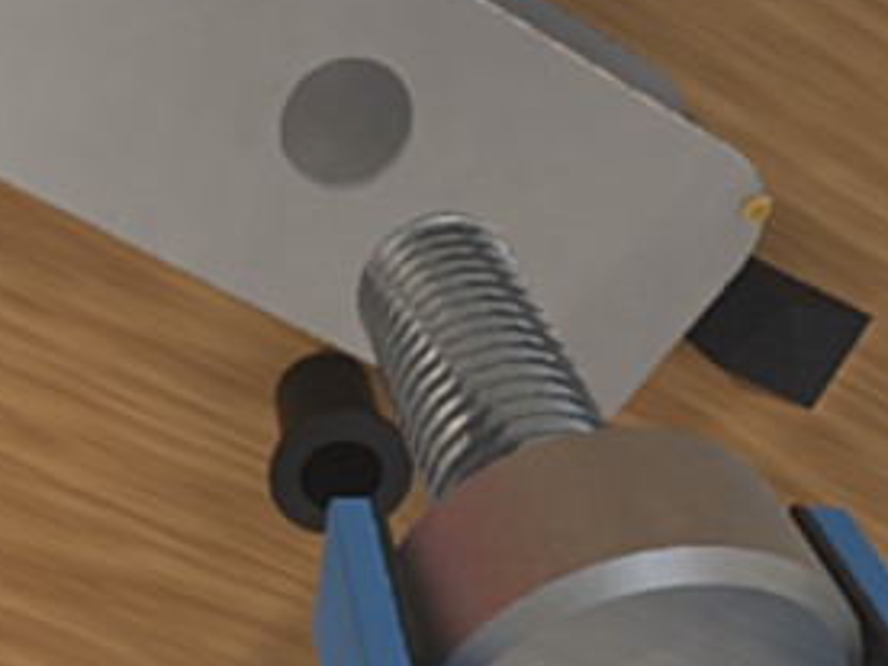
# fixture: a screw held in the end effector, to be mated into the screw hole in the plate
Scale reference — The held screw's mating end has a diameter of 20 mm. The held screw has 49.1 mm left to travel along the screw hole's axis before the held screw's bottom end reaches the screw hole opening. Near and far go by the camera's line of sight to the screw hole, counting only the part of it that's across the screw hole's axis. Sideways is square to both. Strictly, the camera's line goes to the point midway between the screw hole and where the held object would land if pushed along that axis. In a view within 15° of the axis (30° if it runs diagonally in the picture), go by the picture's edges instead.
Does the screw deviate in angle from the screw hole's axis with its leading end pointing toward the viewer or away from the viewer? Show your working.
Leading end at (433, 282)
50 mm back along its center line: (549, 537)
If it were straight, that would be at (522, 506)
The difference has a component of 39.4 px away from the viewer
At about 8.13 px/mm, that's 39.4 / 8.13 = 4.8 mm
Its tail end leans asin(4.8 / 50) = 6° that way, so its leading end points toward the viewer
So: Toward

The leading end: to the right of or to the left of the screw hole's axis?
Right

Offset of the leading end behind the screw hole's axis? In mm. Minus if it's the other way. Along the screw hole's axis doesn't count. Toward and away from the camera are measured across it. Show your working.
Leading end at (433, 282), screw hole at (346, 126)
Gap along the axis ≈ 49.1 mm
Pushed straight in, it lands at (377, 143)
Its miss has a component of 28.7 px away from the viewer
Scale that way ≈ 6.33 px/mm
Offset = 28.7 / 6.33 = 4.5 mm
So: 4.5

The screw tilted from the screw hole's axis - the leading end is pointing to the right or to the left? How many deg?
2° left
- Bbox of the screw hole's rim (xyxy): [279, 57, 414, 191]
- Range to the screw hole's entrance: 22.7 cm
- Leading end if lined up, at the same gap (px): (395, 263)
